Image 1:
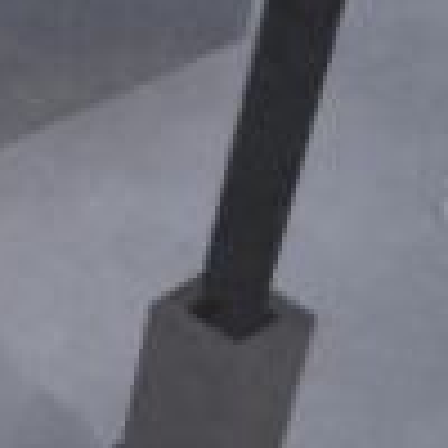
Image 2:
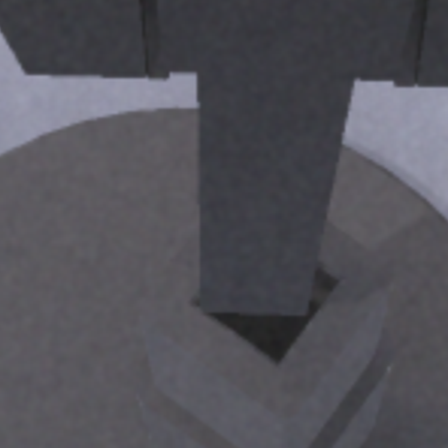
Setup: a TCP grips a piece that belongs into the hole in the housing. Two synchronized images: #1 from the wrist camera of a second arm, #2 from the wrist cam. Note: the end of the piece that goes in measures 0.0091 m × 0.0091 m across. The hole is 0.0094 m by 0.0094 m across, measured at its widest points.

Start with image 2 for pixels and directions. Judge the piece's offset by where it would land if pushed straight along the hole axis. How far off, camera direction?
0.8 mm too far from the camera.
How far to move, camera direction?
0.8 mm toward the camera.
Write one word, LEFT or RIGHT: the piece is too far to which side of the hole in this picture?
LEFT
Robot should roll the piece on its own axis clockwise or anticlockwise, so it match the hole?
clockwise
